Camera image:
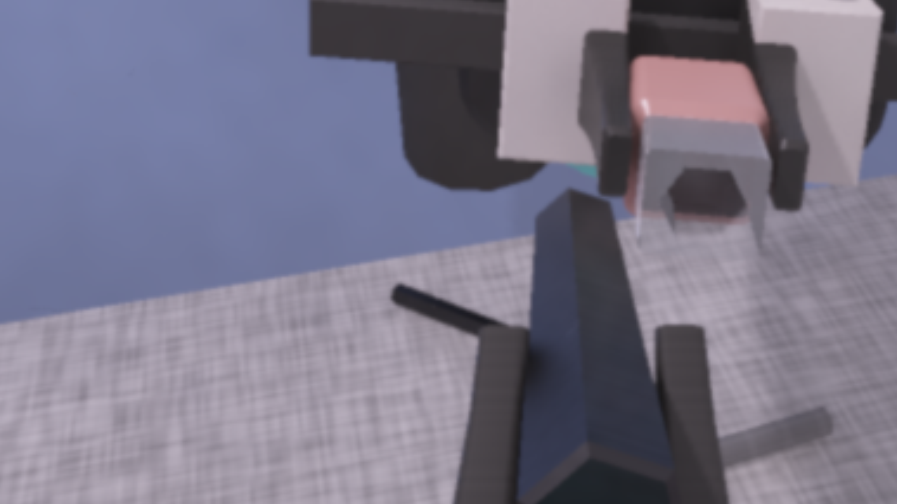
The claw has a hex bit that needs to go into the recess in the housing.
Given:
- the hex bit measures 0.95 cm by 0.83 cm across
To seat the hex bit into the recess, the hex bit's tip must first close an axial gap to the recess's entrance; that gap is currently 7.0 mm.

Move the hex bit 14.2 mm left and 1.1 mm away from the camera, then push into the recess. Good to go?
Not yet. That move goes the wrong way. Swing the hex bit's back end 3.3 degrees left and 10.9 degrees away from the camera, pivoting on its tip. Turn it 14.5 degrees counterclockwise, as seen from its back end. Shift the hex bit 14.2 mm right and 1.1 mm away from the camera. Then push it straight in.

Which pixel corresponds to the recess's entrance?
(703,205)

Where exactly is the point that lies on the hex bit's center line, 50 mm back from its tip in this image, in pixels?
(591,383)

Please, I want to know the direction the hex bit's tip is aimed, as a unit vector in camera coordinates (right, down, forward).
[-0.01, -0.08, 1.00]

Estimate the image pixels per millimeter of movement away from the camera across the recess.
8.2

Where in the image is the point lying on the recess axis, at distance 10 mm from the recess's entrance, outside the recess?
(710,241)

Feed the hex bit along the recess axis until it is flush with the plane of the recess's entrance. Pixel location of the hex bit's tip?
(578,204)
